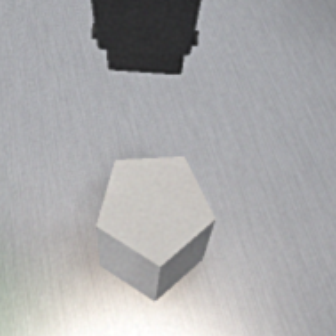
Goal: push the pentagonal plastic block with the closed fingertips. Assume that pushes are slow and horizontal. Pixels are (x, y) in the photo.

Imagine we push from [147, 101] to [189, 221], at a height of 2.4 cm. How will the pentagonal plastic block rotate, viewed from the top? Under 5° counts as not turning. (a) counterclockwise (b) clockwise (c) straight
b

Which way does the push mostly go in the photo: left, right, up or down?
down
